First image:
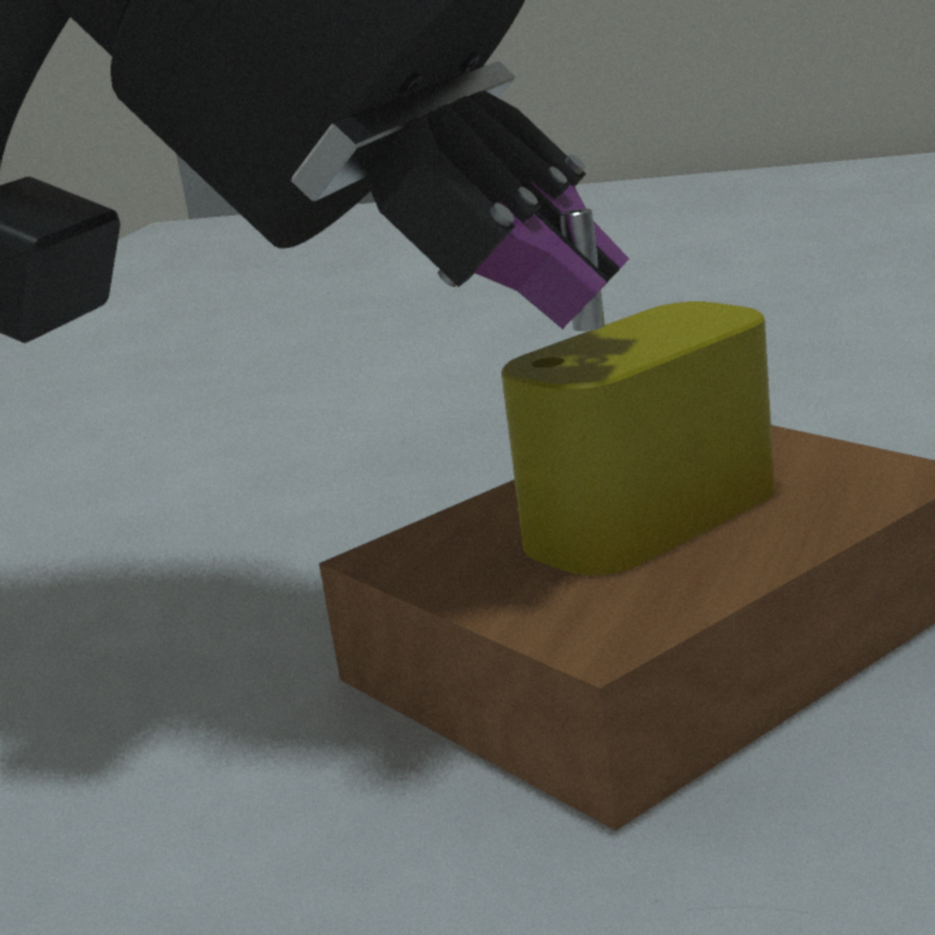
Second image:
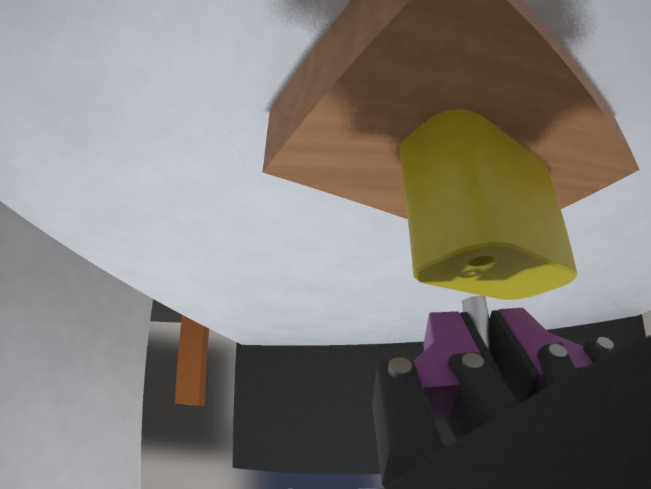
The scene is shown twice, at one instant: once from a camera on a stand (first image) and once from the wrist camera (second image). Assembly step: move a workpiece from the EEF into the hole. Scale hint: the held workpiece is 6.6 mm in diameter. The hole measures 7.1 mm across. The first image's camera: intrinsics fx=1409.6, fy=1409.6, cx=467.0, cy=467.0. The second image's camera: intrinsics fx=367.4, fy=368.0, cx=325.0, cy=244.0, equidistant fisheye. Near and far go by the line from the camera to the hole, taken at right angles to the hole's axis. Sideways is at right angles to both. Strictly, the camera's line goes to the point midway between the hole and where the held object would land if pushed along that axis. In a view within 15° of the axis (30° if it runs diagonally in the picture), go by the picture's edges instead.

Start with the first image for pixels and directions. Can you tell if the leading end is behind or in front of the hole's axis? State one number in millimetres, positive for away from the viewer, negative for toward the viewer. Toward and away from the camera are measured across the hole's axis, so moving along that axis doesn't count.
-2.3
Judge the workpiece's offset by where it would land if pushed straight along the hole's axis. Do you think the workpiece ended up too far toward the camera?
Yes
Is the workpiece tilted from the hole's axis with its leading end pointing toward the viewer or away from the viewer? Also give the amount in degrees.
3 deg toward
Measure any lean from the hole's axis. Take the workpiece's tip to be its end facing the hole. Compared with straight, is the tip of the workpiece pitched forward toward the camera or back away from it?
The tip is pitched forward toward the camera.
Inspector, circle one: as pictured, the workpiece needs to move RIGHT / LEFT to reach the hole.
Left
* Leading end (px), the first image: (588, 327)
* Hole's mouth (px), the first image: (548, 362)
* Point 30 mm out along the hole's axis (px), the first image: (531, 220)
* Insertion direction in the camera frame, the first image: [0.13, 0.93, 0.35]
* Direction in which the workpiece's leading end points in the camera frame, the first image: [0.14, 0.95, 0.29]
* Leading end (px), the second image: (473, 299)
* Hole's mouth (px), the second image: (481, 261)
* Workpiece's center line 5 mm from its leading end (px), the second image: (476, 317)
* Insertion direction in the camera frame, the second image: [0.00, -0.91, 0.40]
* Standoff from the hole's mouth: 7.2 mm
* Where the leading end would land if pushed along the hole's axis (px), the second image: (470, 274)
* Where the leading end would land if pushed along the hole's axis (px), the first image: (592, 360)
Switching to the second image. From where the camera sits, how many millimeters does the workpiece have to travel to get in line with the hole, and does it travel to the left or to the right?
3.5 mm, to the right
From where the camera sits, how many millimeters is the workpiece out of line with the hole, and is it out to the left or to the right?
3.5 mm, to the left
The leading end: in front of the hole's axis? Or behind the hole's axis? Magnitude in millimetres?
8.8 mm behind
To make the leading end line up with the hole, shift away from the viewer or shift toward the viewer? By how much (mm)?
8.8 mm toward
